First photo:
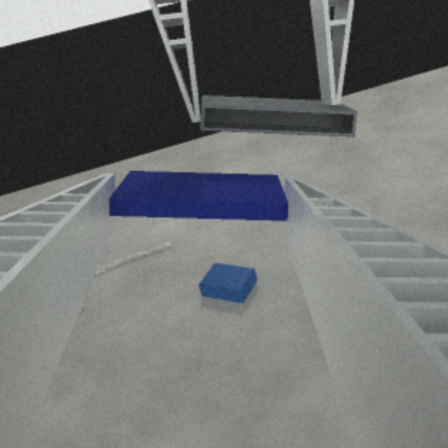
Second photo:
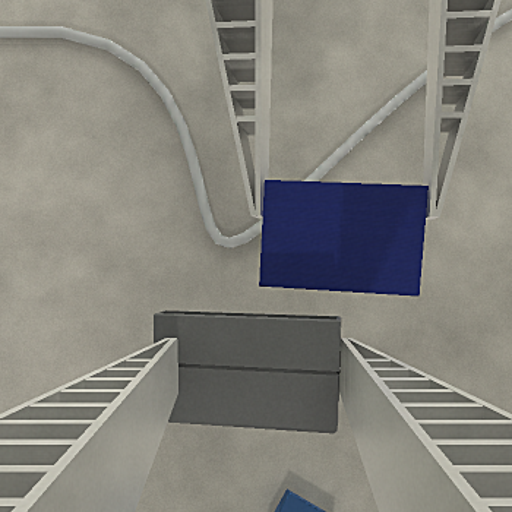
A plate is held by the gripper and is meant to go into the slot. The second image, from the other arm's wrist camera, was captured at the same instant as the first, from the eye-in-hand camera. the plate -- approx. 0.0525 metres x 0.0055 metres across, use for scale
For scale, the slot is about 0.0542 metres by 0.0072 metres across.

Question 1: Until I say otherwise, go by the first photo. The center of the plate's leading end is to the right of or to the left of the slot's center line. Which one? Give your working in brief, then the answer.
Leading end at (203, 179), slot at (279, 121)
Gap along the axis ≈ 6.6 mm
Pushed straight in, it lands at (203, 175)
Its miss has a component of 74.9 px left
Scale that way ≈ 2.73 px/mm
Offset = 74.9 / 2.73 = 27.4 mm
Answer: left
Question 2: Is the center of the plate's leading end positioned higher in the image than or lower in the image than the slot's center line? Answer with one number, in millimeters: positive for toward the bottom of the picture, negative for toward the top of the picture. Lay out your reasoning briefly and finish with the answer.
Leading end at (203, 179), slot at (279, 121)
Gap along the axis ≈ 6.6 mm
Pushed straight in, it lands at (203, 175)
Its miss has a component of 54.1 px toward the bottom of the picture
Scale that way ≈ 2.67 px/mm
Offset = 54.1 / 2.67 = 20.3 mm
Answer: +20.3
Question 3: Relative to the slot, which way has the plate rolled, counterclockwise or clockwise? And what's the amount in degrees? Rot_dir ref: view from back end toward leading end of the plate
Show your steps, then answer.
Across its leading end, its midline runs from (130, 177) to (277, 181)
Matched to the slot, that would run from (130, 176) to (277, 183)
So it's rolled about 1° counterclockwise
Answer: counterclockwise, 1 degree
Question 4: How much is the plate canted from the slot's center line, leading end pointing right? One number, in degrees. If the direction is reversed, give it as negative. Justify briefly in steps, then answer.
Leading end at (203, 179)
30 mm back along its center line: (199, 204)
If it were straight, that would be at (203, 205)
The difference has a component of 3.8 px left
At about 3.31 px/mm, that's 3.8 / 3.31 = 1.1 mm
Its back end leans asin(1.1 / 30) = 2° that way, so its leading end points right
Answer: +2
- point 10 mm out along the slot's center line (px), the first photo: (282, 125)
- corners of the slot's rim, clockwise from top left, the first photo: (204, 107), (354, 114), (352, 133), (204, 127)
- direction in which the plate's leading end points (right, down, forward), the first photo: [0.02, -0.19, 0.98]
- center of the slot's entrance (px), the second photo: (247, 314)
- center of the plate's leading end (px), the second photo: (337, 290)
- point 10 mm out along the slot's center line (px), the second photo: (247, 282)
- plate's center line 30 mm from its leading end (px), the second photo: (343, 199)
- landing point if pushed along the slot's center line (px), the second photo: (337, 310)
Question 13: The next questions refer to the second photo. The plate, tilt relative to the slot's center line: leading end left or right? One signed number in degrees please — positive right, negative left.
-2
